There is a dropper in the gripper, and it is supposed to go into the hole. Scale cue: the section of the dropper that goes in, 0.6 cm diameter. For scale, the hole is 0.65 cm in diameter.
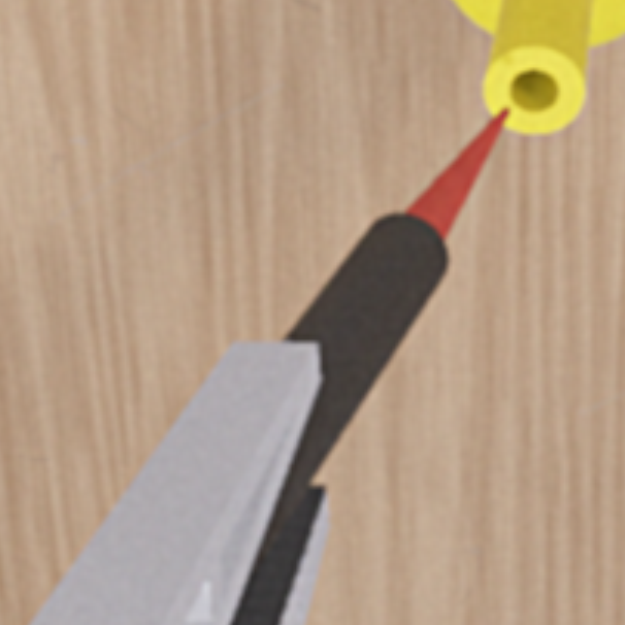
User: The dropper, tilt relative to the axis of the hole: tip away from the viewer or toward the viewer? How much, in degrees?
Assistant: 2.5° away
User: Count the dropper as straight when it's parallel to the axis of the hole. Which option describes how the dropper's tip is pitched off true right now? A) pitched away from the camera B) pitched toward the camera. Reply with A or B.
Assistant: A
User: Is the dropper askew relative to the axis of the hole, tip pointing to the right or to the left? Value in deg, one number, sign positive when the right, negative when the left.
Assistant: 13.7
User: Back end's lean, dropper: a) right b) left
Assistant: b
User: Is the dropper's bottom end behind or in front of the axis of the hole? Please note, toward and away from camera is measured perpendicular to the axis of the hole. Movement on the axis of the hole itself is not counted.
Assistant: in front
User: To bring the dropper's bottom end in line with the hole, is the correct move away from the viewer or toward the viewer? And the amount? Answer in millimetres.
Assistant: 1.2 mm away
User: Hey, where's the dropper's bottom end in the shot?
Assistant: [506, 110]
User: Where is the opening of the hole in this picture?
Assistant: [534, 90]
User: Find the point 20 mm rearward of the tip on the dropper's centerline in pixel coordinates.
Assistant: [447, 194]
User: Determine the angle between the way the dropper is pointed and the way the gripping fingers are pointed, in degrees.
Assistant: 11.0
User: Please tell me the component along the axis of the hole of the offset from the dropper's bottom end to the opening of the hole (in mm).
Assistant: 7.1
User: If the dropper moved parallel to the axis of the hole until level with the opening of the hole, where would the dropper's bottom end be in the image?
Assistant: [512, 79]
